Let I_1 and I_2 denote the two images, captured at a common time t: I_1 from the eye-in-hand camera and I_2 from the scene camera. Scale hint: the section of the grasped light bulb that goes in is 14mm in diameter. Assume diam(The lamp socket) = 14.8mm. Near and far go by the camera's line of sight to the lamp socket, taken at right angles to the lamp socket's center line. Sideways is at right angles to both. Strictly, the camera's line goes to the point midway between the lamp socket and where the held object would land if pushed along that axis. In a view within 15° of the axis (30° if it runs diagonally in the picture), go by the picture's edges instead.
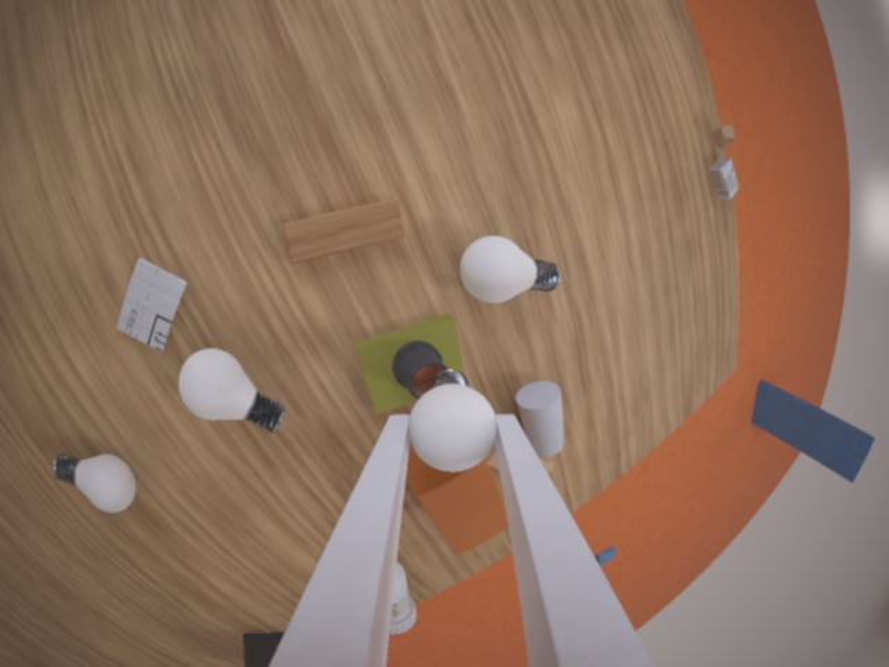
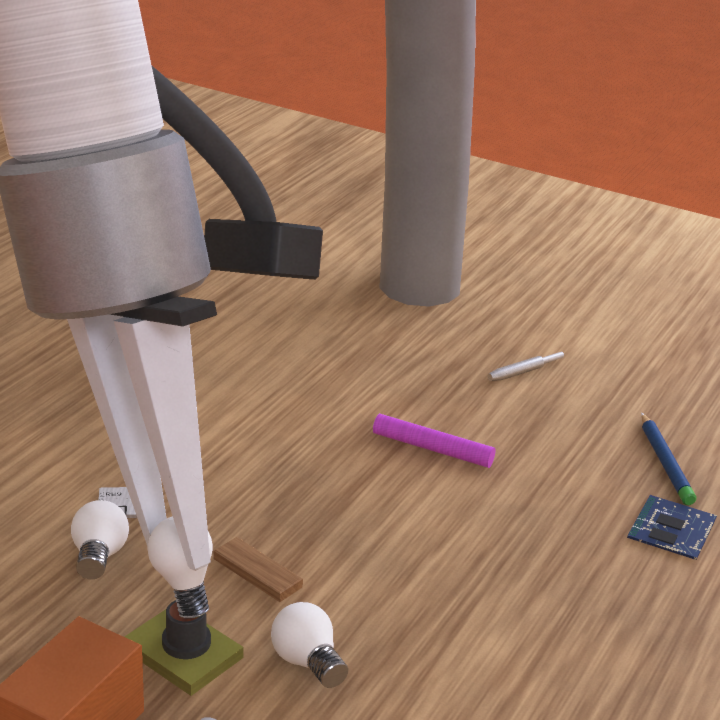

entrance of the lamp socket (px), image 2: (186, 610)
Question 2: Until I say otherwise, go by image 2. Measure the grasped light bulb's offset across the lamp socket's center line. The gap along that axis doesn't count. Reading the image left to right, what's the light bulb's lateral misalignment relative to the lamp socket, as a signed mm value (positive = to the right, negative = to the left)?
+4 mm
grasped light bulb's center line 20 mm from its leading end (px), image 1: (451, 410)
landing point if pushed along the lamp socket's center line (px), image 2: (194, 619)
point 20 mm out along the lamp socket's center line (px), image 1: (448, 406)
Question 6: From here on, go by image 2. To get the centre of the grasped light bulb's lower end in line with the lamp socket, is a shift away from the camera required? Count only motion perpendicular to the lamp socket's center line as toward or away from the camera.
yes
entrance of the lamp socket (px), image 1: (430, 382)
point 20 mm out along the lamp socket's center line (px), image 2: (185, 575)
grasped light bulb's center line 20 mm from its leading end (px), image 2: (185, 570)
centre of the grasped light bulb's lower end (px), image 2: (194, 611)
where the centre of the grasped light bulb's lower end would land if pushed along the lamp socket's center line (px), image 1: (447, 380)
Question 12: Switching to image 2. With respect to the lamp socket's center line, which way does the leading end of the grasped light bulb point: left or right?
right
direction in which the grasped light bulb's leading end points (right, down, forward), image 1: [0.00, -0.32, 0.95]
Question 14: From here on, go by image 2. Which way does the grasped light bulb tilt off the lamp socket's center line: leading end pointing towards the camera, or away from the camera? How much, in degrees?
17° towards
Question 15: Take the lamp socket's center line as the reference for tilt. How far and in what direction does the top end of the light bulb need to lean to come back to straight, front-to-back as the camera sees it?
17° toward the camera
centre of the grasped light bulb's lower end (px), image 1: (451, 384)
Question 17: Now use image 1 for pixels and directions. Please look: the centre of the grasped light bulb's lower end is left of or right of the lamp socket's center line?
right
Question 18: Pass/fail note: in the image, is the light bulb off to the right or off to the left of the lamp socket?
Off to the right
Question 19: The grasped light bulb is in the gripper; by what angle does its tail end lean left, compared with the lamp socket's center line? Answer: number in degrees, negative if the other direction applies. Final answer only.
17
